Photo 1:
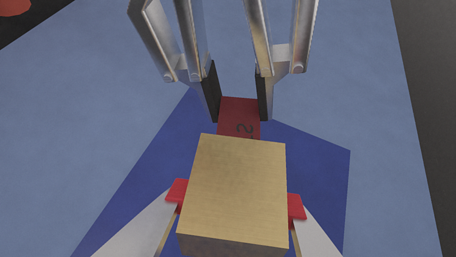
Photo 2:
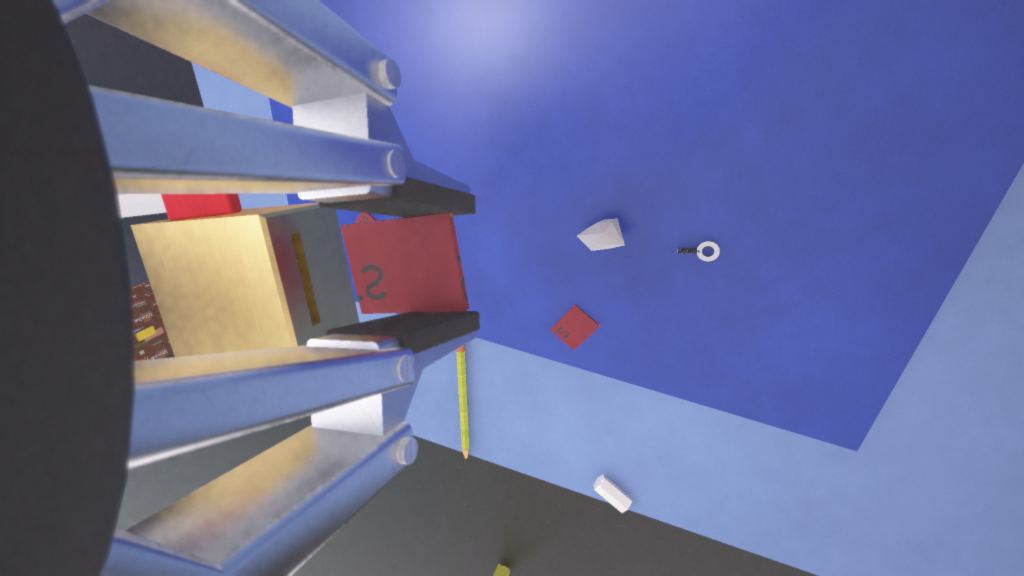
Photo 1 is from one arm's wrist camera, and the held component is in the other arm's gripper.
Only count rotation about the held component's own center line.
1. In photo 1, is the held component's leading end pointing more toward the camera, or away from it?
toward
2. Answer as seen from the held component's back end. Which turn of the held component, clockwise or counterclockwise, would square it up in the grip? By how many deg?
12.5° clockwise
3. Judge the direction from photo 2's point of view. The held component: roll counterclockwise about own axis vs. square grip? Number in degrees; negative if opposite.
12.5
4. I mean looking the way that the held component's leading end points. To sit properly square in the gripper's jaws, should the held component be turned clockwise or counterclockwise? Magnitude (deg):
12.5° clockwise
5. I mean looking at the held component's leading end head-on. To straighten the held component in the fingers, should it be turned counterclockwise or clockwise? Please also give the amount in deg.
12.5° counterclockwise
